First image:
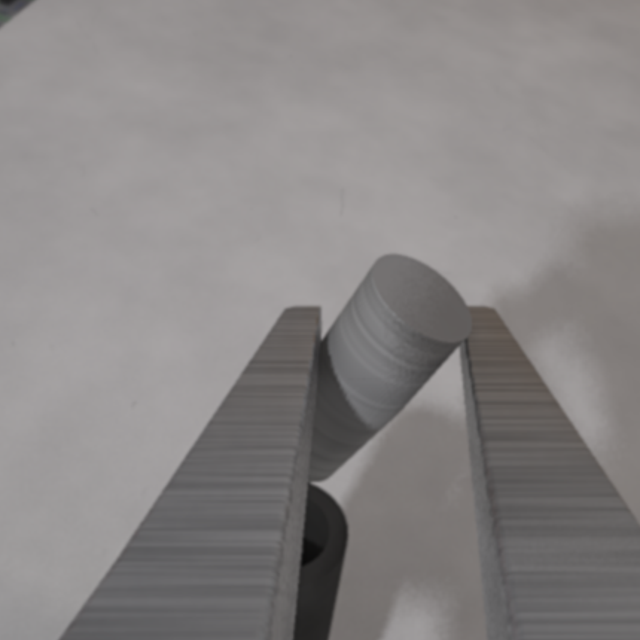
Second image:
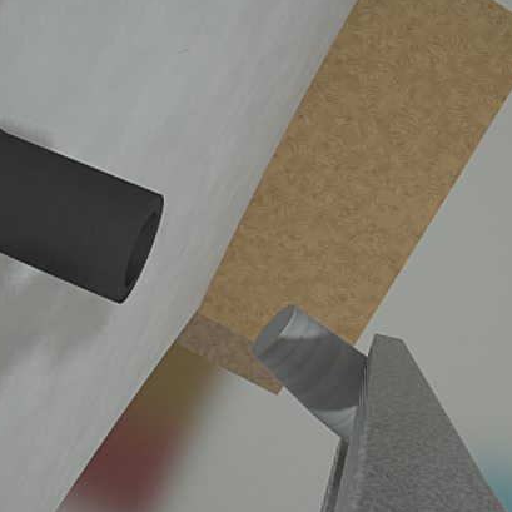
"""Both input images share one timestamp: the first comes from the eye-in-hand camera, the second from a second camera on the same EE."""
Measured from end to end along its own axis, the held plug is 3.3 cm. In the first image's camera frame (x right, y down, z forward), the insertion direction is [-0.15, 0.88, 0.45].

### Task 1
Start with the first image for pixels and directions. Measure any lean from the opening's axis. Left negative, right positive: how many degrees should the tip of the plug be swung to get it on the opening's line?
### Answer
22.5°

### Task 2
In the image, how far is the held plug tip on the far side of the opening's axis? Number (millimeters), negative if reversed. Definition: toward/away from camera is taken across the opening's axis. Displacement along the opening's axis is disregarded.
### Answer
-8

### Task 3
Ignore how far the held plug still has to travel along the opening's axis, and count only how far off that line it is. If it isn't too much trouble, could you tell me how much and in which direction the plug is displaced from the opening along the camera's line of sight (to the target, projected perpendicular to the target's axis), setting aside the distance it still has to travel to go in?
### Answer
8 mm toward the camera

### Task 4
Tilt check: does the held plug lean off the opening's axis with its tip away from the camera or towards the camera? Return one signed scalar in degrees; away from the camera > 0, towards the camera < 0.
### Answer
0.2
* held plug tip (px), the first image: (304, 448)
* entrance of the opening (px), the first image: (286, 529)
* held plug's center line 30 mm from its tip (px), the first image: (409, 313)
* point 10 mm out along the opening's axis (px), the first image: (292, 489)
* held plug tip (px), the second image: (272, 329)
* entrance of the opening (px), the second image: (140, 249)
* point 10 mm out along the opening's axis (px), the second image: (189, 268)
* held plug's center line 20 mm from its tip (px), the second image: (351, 395)
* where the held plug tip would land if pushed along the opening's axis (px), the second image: (125, 271)
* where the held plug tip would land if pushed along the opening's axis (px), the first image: (286, 569)
